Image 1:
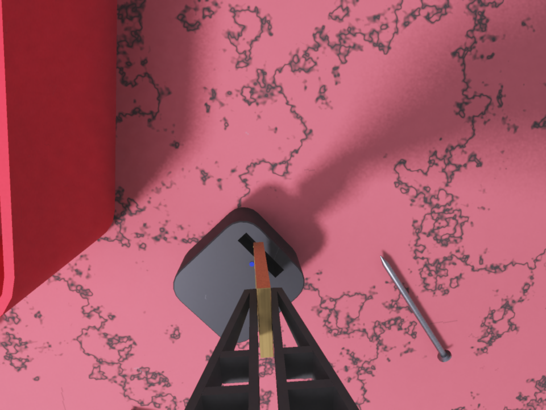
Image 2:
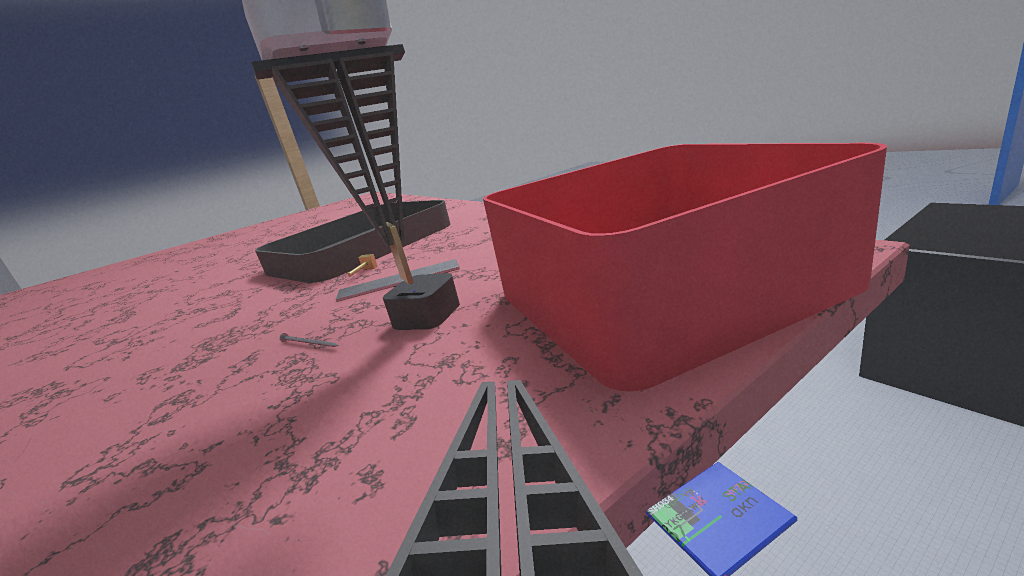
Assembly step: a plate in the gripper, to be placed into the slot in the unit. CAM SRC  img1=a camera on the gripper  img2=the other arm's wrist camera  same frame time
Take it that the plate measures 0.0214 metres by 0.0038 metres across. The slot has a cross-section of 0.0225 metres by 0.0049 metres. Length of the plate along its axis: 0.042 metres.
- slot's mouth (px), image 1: (261, 255)
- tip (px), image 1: (259, 268)
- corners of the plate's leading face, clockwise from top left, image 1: (253, 242), (263, 241), (265, 294), (256, 294)
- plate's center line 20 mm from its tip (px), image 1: (262, 290)
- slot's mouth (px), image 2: (410, 294)
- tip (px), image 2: (407, 280)
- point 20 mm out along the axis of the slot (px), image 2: (402, 268)
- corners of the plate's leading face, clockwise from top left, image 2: (400, 277), (405, 276), (414, 282), (408, 284)
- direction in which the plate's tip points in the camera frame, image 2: [0.21, 0.90, 0.38]
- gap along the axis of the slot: 10.1 mm
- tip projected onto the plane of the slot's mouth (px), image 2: (411, 293)
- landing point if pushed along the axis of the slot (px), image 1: (259, 259)
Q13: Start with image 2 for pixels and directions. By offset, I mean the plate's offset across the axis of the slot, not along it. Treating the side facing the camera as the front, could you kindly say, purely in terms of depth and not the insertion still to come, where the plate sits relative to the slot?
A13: Behind it
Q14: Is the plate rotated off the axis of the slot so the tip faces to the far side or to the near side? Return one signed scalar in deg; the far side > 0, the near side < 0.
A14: 0
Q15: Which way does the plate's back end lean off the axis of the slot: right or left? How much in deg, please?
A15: left, 1°
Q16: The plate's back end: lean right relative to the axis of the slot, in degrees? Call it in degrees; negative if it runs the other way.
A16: -1
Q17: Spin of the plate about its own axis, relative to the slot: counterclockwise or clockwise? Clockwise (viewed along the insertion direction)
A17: clockwise
